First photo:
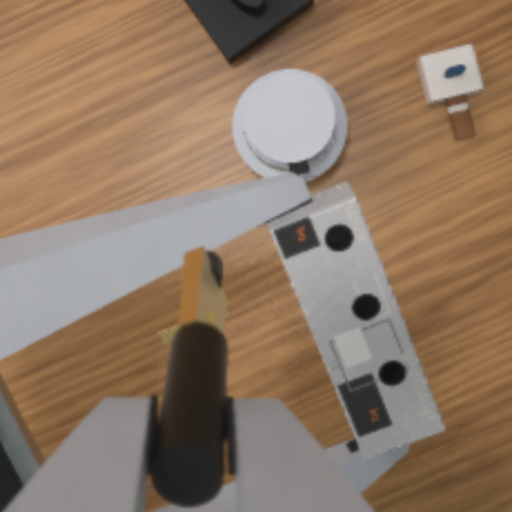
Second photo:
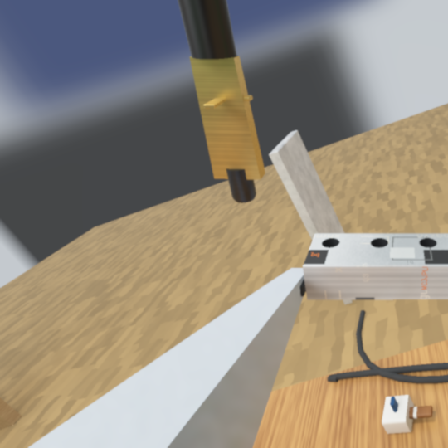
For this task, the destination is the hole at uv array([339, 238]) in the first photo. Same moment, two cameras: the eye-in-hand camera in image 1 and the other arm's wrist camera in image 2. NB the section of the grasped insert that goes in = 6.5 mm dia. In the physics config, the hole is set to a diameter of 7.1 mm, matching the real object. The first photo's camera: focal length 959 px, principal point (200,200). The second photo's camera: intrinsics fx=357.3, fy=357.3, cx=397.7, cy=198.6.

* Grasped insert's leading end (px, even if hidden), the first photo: (207,263)
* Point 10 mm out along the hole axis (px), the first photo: (345,251)
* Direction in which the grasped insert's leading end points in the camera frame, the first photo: [0.04, -0.31, 0.95]
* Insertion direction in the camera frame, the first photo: [0.00, -0.27, 0.96]
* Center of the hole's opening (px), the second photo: (330,242)
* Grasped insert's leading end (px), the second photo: (245,198)
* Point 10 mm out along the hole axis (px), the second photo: (328,221)
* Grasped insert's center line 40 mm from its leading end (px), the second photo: (213,48)
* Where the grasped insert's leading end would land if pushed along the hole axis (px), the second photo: (263,289)
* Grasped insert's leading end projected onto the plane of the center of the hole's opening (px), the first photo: (205,216)
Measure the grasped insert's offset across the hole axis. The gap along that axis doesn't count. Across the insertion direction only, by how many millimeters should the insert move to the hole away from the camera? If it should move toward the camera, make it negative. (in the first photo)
+13 mm
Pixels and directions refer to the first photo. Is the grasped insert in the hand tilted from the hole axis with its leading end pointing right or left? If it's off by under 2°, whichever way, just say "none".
Right
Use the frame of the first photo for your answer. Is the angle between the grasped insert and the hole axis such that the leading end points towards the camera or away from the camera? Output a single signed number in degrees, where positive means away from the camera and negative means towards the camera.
-2
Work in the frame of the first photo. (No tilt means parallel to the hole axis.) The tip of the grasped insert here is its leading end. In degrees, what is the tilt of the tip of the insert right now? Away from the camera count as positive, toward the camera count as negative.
-2°
